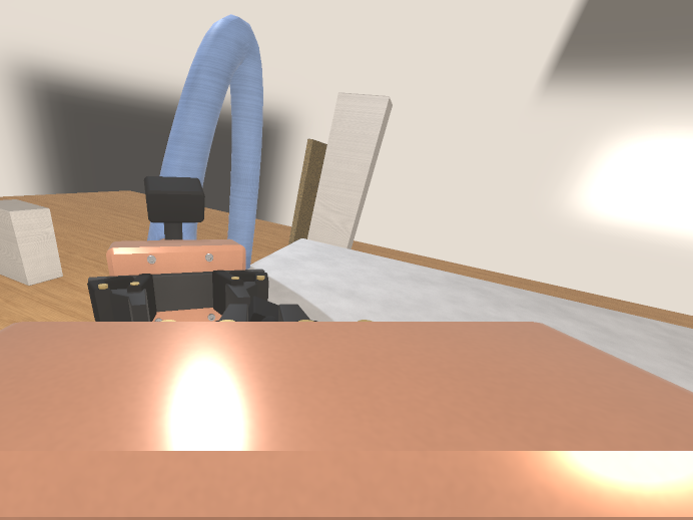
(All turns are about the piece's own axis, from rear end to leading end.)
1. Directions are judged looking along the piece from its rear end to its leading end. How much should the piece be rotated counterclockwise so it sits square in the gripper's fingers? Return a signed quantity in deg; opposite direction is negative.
22
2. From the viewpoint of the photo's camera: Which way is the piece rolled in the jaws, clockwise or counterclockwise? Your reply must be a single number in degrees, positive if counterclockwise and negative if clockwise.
-22
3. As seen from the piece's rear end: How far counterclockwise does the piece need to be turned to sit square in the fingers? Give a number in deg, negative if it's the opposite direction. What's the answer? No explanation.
22
